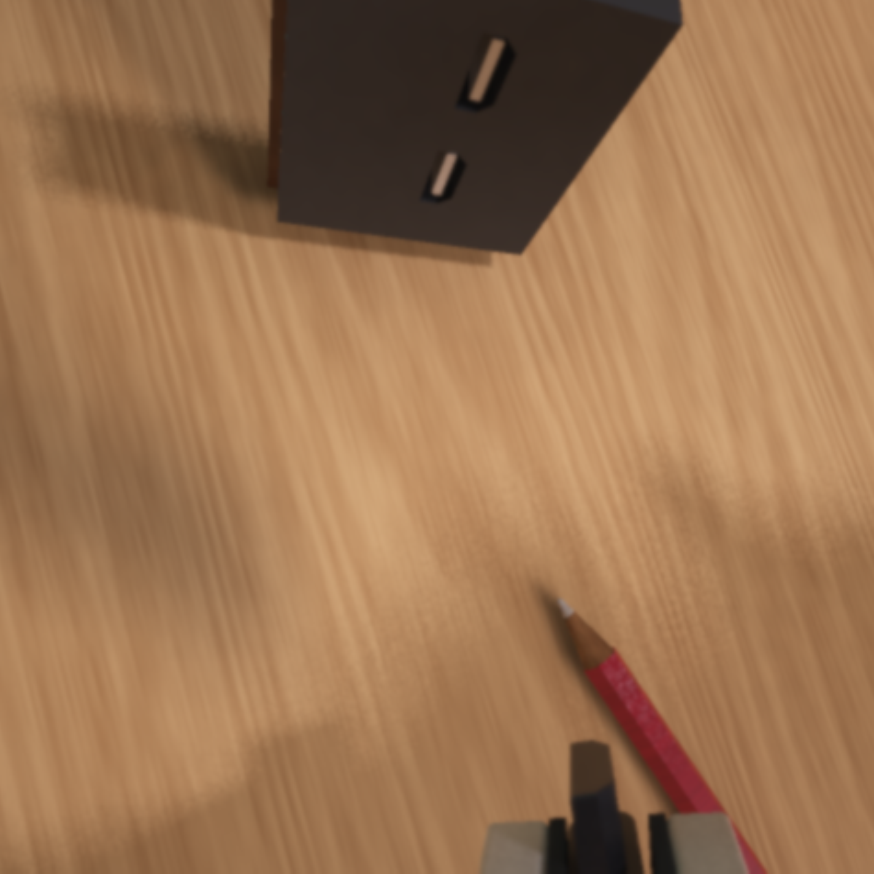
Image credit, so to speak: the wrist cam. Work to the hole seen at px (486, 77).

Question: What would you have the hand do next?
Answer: Swing the gripped workpiece's back end 6° to the left and 11° toward the viewer, pivoting on its tip. Roll it 23° clockwise, as seen from its back end. Move the gripped workpiece 8.9 mm to the left and 1.7 mm toward the viewer. Then guide it straight in.
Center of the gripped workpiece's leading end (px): (590, 764)
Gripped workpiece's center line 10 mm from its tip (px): (604, 860)
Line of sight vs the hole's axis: 51°
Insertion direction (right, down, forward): [-0.05, -0.97, 0.23]
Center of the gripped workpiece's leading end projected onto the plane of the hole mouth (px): (556, 85)
